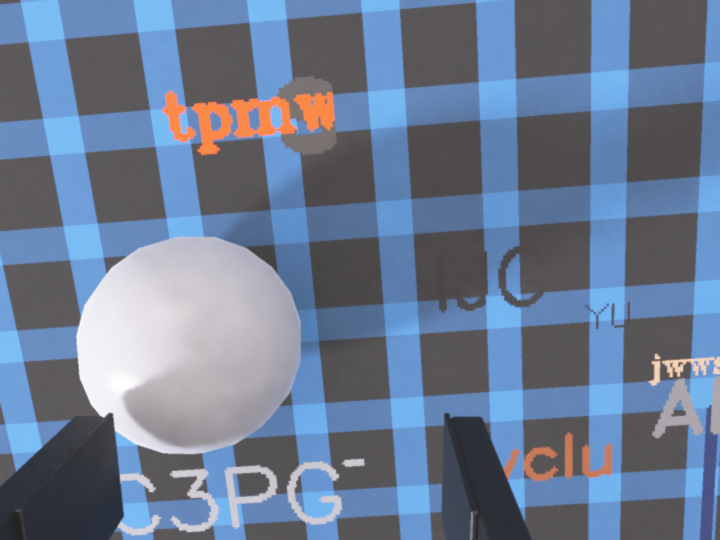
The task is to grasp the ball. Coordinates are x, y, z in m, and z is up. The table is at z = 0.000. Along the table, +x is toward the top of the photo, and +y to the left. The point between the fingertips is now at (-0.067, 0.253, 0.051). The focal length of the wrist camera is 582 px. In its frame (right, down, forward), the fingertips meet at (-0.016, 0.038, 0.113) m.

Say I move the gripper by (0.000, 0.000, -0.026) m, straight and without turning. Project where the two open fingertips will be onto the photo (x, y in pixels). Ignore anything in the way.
(164, 406) and (429, 406)

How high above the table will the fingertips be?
0.026 m

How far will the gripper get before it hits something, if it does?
About 0.004 m

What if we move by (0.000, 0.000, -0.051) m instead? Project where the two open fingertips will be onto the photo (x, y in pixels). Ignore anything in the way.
(195, 366) and (420, 366)

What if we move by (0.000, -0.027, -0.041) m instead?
(287, 381) and (528, 382)

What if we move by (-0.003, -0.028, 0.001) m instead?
(260, 485) and (587, 486)

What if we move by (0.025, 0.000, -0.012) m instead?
(133, 322) and (438, 322)

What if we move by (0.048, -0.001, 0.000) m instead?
(100, 219) and (456, 218)

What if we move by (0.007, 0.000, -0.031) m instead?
(170, 371) and (427, 371)

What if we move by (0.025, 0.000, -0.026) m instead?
(157, 305) and (431, 304)
